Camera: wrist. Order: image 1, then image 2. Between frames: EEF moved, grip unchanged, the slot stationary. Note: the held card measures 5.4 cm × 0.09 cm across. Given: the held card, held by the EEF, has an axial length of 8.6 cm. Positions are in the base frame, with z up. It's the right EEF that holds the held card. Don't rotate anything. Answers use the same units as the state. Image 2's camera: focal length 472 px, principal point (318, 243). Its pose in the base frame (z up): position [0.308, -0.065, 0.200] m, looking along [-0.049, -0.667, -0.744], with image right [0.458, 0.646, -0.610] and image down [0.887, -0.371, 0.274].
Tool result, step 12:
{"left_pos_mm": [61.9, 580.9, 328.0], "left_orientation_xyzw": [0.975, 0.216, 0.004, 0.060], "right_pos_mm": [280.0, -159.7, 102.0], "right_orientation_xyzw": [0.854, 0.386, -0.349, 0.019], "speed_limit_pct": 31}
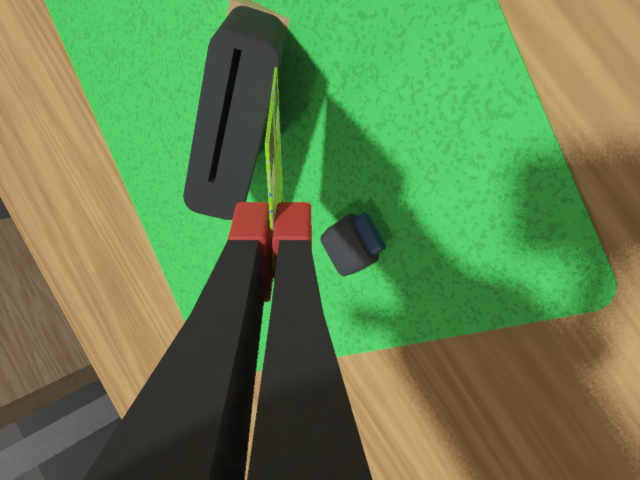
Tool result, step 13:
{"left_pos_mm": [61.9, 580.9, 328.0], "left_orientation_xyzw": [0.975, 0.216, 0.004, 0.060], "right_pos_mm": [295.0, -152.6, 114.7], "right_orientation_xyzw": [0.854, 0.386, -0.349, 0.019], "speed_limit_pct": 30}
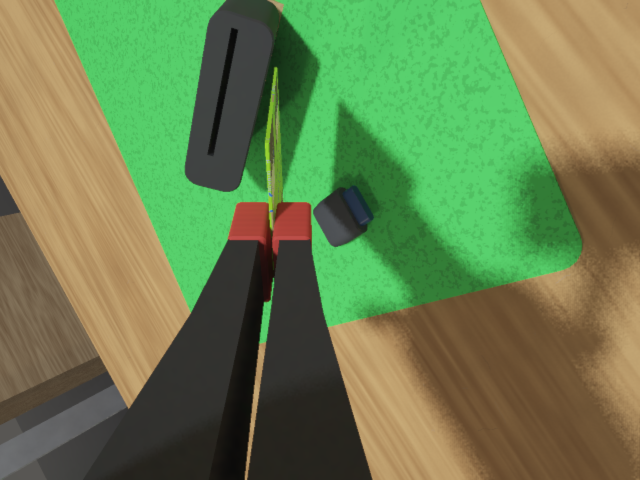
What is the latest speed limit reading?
30%
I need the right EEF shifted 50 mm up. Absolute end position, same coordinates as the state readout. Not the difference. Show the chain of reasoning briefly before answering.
Now at [295.0, -152.6, 114.7]
Move by [0.0, 0.0, 50.0]
x: 295.0 + 0.0 = 295.0
y: -152.6 + 0.0 = -152.6
z: 114.7 + 50.0 = 164.7
Final answer: [295.0, -152.6, 164.7]
